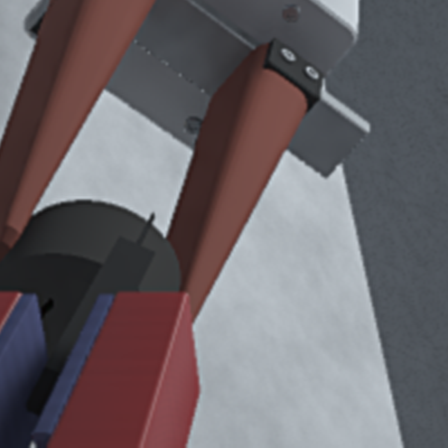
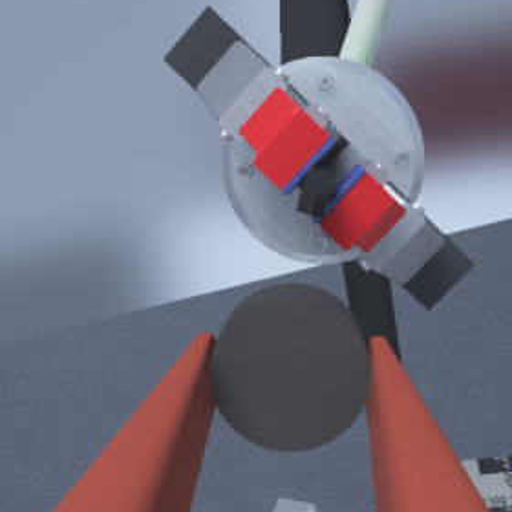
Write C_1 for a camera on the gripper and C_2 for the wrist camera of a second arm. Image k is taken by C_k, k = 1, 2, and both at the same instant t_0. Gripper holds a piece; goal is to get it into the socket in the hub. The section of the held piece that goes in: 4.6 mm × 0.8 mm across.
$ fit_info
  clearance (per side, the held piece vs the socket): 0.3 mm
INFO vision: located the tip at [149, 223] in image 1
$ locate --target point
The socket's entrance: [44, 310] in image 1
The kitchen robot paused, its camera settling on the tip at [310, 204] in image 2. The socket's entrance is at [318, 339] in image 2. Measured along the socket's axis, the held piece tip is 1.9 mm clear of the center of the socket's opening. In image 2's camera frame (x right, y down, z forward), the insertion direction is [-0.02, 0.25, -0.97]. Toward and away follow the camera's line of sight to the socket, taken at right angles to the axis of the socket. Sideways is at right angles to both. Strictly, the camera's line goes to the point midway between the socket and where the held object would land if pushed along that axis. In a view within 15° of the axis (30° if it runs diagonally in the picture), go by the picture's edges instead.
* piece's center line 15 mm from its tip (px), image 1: [115, 286]
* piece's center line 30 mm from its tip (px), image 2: [319, 185]
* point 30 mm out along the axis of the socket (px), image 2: [318, 309]
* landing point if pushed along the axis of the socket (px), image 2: [309, 205]
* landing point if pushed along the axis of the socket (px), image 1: [153, 215]

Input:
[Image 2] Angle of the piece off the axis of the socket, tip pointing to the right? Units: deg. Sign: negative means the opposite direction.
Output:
-3.4

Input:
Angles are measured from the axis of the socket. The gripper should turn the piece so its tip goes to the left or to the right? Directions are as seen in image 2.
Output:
So the tip goes to the right.

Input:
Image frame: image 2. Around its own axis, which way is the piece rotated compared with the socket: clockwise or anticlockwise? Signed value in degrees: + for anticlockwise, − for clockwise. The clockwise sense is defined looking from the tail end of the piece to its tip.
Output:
13.6

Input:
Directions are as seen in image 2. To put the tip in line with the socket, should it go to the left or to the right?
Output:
right

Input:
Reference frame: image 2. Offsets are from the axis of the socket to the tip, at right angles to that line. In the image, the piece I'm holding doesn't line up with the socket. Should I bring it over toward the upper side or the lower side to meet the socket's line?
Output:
lower

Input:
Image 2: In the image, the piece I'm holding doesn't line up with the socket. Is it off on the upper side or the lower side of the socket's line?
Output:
upper

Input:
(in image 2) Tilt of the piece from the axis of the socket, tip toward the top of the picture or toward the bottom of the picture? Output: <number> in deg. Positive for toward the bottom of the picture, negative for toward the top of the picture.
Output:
3.2

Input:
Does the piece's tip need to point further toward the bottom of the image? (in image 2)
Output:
No

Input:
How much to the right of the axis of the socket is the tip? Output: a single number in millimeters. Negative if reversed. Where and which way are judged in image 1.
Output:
8.3
